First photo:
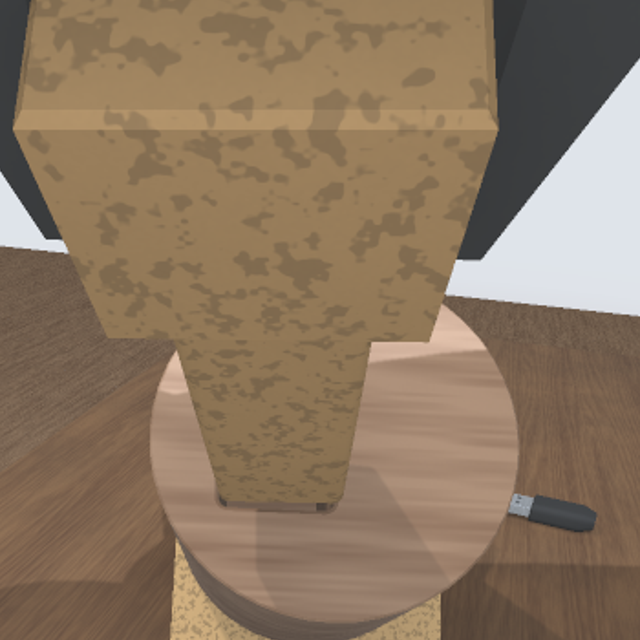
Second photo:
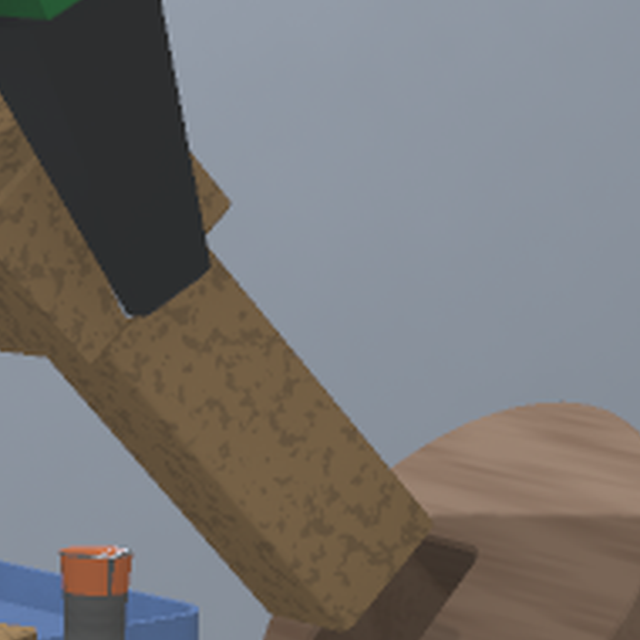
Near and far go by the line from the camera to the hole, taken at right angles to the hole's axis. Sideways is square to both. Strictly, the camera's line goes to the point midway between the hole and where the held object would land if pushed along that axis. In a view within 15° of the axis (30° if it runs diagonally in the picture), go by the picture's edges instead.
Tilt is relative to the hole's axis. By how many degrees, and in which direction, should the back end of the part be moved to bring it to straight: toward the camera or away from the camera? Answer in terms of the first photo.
3°, toward the camera
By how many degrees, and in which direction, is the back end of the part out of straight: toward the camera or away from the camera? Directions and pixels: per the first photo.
3°, away from the camera
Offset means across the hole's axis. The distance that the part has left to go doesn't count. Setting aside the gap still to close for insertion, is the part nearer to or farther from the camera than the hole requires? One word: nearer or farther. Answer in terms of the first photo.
nearer
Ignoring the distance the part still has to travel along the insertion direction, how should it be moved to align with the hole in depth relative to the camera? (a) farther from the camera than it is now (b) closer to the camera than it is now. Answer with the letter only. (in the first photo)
a
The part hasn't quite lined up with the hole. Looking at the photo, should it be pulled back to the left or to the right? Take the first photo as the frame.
It should be pulled back to the left.
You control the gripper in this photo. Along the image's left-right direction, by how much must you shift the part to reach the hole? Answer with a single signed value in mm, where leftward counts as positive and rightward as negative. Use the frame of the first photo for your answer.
+1 mm
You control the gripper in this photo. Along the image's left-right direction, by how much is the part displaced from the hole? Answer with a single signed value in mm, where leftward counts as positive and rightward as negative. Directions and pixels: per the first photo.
-1 mm
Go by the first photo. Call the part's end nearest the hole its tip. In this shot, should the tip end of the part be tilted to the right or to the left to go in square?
It should be tilted to the left.
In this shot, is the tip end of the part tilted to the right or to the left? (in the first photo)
It's tilted to the right.
